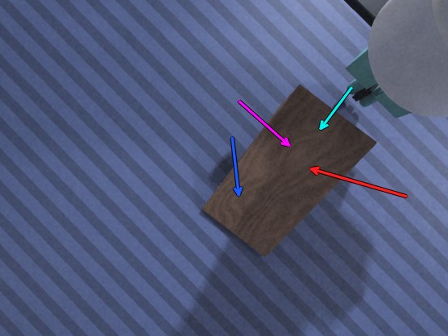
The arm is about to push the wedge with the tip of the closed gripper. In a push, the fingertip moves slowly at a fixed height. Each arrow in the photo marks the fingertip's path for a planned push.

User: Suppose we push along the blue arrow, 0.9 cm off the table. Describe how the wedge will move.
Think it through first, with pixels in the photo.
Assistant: The push goes from (232, 137) to (238, 194).
In the photo, it goes mostly down.
The center of mass is at (290, 162).
The push's line passes left of the center of mass.
Pushing down, left of the center of mass, turns it counterclockwise.
Answer: It slides, and turns counterclockwise by about 25° (seen from above).
